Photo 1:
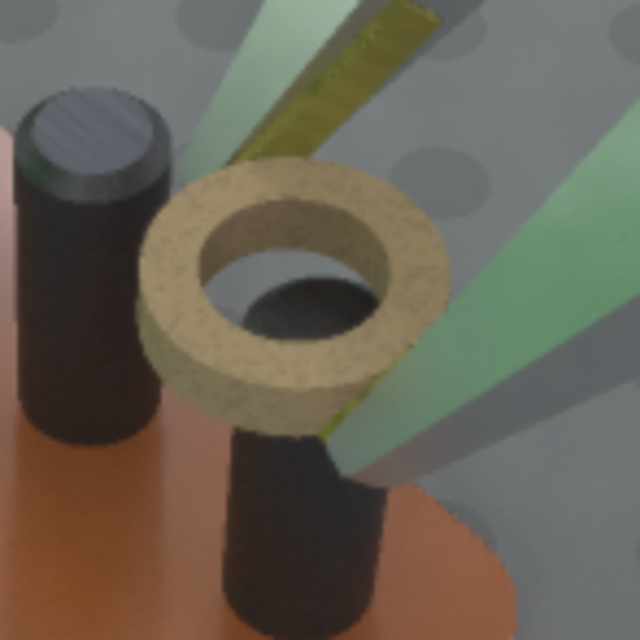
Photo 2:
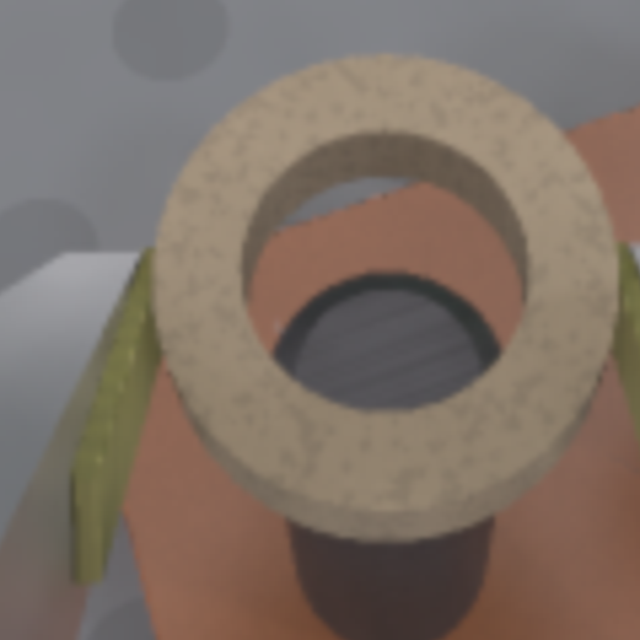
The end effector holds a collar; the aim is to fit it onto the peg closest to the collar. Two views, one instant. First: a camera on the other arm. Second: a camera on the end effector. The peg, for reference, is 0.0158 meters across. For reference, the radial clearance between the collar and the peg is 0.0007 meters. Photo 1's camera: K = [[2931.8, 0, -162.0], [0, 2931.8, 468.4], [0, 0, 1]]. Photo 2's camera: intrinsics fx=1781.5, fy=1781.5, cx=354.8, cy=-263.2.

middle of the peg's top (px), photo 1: (325, 326)
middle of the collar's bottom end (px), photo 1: (289, 319)
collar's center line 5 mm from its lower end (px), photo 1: (292, 284)
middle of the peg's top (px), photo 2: (388, 382)
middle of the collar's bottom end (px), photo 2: (385, 306)
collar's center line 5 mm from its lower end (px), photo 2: (385, 277)
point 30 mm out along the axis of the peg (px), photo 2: (385, 185)
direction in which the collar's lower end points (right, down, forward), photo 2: [0.02, 0.61, 0.79]
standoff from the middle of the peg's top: 2.6 mm
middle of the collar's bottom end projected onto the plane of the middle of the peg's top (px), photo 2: (385, 321)
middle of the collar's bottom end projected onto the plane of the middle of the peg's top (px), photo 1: (287, 338)
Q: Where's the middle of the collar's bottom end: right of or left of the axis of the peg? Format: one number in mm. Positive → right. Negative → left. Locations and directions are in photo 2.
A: -0.1
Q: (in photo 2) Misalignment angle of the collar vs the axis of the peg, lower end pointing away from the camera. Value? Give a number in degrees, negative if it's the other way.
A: 0
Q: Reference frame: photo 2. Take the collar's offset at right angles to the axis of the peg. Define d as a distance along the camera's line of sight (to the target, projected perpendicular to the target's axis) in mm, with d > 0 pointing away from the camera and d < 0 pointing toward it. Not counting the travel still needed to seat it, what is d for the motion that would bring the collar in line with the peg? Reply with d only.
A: -3.9
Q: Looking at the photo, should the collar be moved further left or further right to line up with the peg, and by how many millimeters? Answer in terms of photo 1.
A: Further right, 3.4 mm
